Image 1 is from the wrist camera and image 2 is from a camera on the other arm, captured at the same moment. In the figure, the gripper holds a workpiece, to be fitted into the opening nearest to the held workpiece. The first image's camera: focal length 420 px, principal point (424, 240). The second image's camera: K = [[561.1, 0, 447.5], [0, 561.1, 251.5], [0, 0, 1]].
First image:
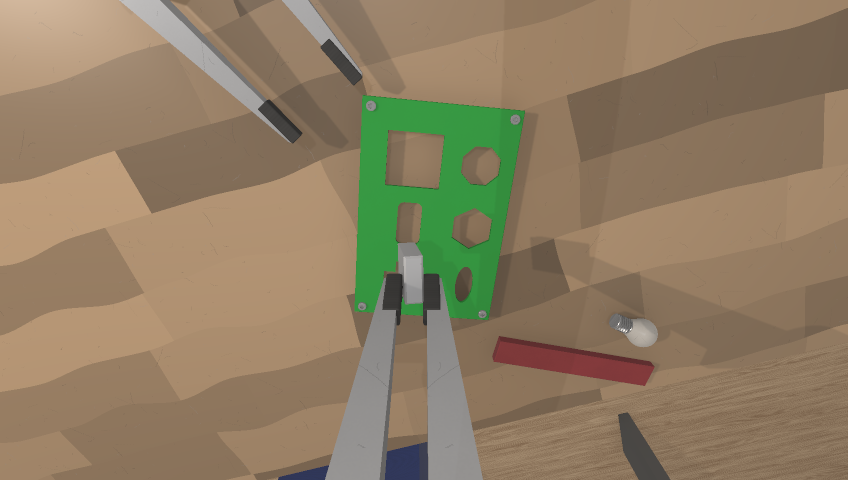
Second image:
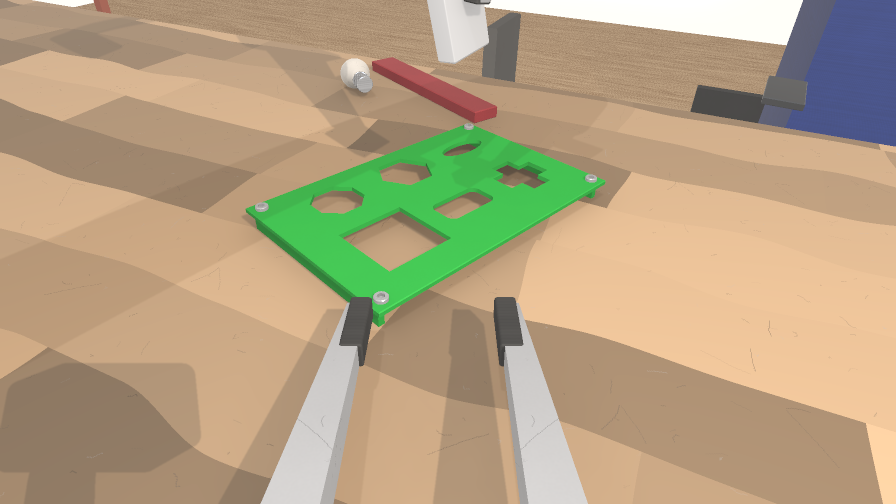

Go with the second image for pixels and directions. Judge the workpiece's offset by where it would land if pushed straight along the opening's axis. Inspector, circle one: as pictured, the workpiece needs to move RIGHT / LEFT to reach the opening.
Right
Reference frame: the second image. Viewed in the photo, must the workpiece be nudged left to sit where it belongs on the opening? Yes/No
No
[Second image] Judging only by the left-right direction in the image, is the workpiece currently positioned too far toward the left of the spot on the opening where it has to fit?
Yes
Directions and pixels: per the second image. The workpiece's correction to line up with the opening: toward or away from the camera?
Away
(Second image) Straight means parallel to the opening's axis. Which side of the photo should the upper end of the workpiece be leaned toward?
The right.
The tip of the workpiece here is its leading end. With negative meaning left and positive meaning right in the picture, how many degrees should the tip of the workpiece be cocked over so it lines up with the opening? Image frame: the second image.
-11°
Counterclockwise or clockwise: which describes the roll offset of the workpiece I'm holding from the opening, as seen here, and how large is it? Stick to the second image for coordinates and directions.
Counterclockwise, 5°.
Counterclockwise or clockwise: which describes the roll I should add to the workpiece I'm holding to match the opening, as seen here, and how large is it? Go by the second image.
Clockwise, 5°.
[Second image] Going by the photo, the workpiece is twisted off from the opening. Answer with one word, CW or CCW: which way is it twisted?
CCW
